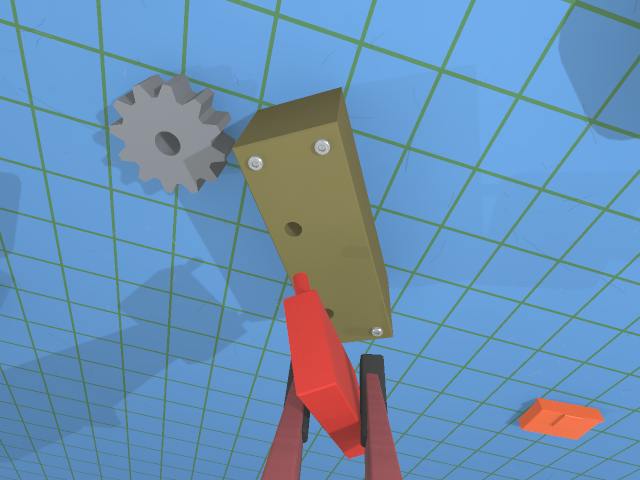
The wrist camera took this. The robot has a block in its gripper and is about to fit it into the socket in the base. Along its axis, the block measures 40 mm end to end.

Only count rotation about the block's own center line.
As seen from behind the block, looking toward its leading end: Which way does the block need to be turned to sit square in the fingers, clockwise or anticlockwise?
clockwise
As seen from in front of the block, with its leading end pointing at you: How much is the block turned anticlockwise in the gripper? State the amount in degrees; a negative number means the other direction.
-16
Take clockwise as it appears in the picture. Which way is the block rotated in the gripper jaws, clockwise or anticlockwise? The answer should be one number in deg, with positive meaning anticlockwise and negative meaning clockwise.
16
